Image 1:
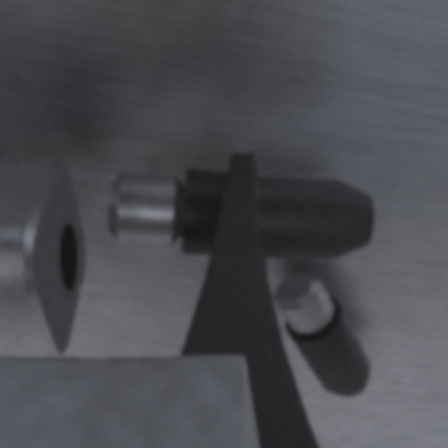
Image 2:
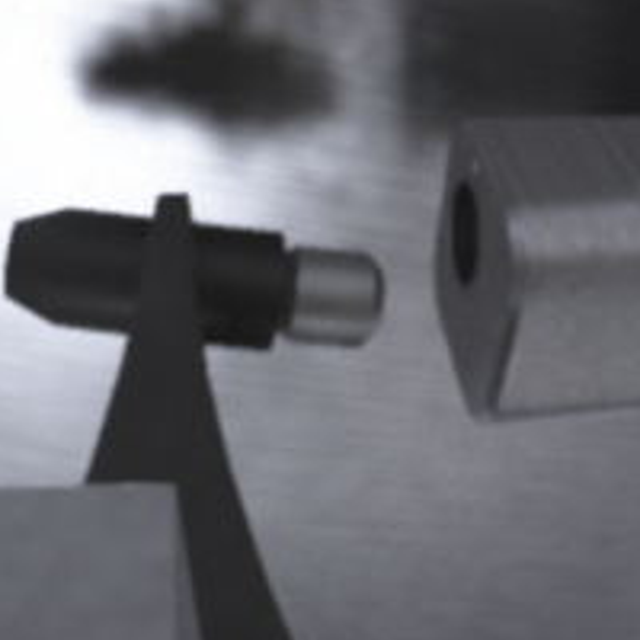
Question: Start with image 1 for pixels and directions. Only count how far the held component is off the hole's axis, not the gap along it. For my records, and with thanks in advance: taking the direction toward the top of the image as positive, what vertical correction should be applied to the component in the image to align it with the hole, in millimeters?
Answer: -10.0 mm

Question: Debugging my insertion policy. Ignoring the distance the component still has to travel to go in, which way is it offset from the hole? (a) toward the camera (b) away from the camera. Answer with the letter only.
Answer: a

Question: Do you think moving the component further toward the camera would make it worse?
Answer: Yes

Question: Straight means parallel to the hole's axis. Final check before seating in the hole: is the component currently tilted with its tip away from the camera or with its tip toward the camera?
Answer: It is tilted with its tip 6° toward the camera.

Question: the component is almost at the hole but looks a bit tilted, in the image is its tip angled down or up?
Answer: its tip is angled up.

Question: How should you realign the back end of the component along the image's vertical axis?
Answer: Tilt it up
